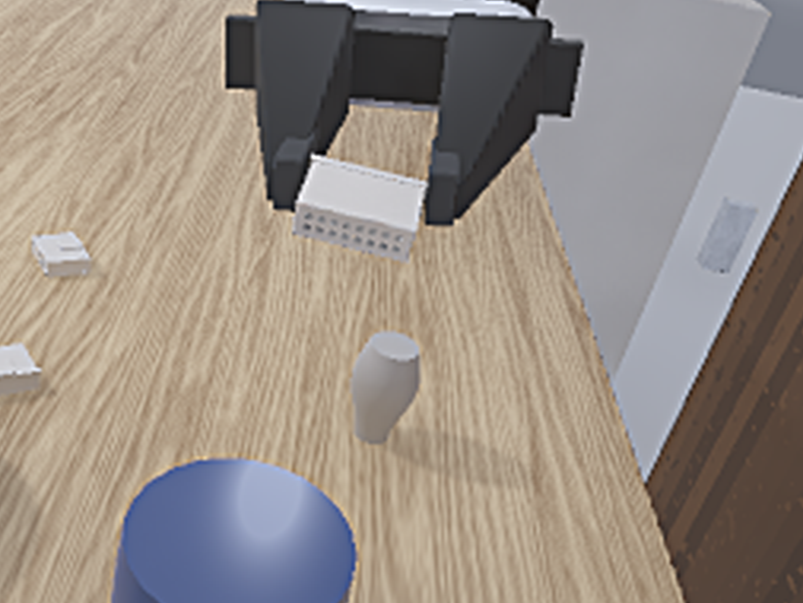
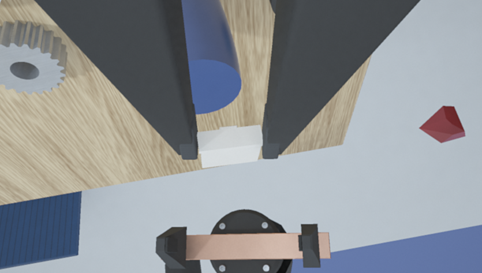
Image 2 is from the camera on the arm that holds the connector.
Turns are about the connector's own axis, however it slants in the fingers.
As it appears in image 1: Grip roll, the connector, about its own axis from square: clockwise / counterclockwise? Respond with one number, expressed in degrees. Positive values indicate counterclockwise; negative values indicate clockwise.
-8

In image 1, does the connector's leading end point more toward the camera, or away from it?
Toward
